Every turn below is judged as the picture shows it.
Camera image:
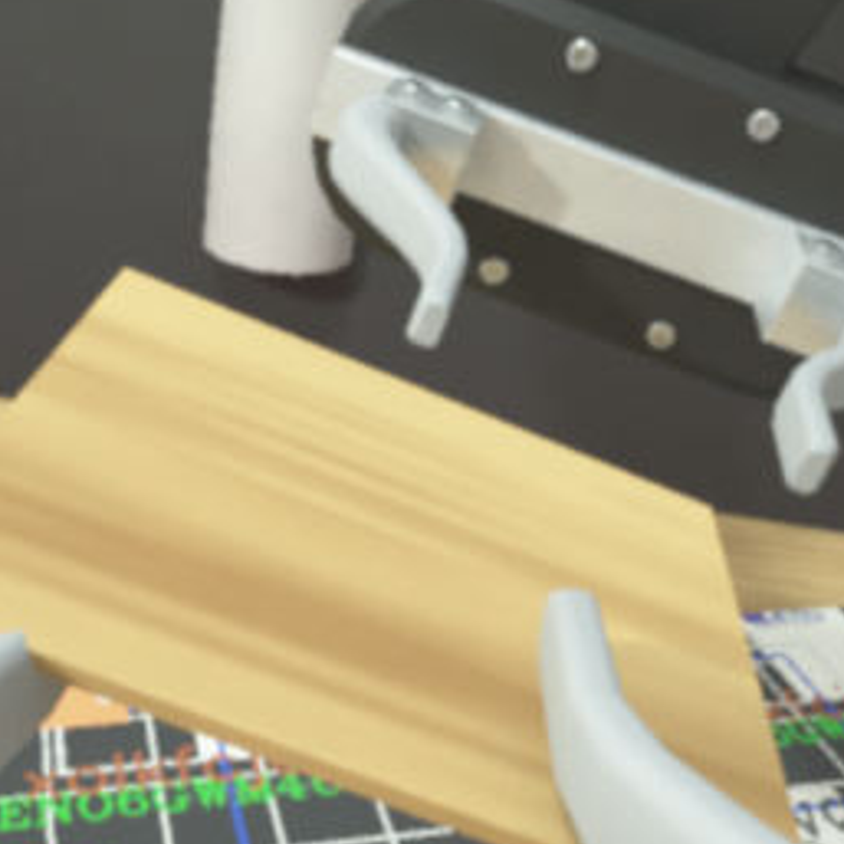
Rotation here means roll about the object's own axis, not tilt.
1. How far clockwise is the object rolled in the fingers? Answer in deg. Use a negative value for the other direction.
16
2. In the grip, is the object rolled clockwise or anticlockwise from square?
Clockwise
